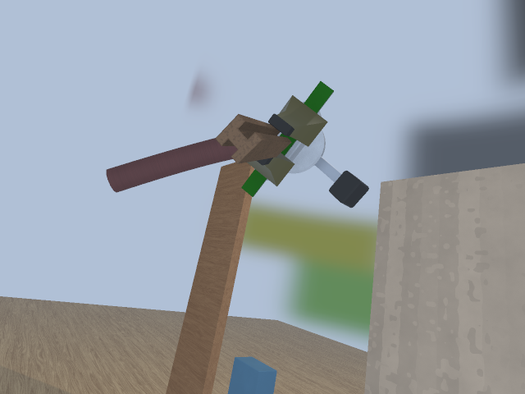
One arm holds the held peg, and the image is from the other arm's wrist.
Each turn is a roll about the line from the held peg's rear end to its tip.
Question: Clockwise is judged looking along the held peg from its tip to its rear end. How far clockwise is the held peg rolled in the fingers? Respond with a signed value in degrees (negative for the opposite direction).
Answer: 10
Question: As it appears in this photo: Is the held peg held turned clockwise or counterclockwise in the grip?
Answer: clockwise
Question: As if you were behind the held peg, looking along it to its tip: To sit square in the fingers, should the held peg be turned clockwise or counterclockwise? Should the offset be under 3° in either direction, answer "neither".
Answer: clockwise
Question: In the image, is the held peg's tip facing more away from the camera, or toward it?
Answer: toward
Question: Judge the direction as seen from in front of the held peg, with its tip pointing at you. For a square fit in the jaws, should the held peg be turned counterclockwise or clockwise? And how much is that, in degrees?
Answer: 10° counterclockwise
